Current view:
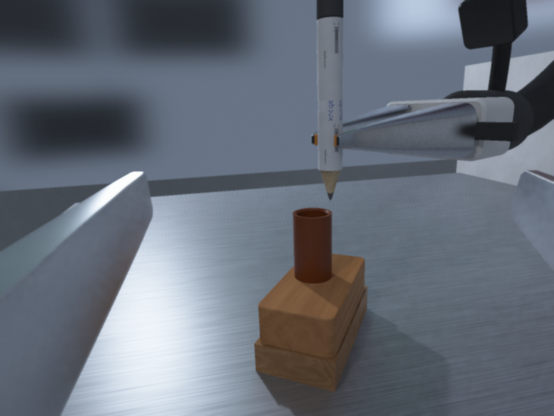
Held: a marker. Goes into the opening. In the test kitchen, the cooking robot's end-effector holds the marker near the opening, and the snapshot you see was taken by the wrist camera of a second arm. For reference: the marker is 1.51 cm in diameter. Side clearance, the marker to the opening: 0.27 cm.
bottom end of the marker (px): [330, 199]
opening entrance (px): [312, 212]
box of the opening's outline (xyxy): [296, 208, 327, 217]
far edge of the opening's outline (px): [312, 208]
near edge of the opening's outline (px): [311, 217]
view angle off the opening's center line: 74°
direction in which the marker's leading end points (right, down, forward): [0.04, 0.97, 0.25]
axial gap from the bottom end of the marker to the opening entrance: 9.5 mm
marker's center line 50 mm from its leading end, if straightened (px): [330, 119]
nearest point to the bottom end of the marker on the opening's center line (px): [312, 198]
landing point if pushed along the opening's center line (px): [330, 214]
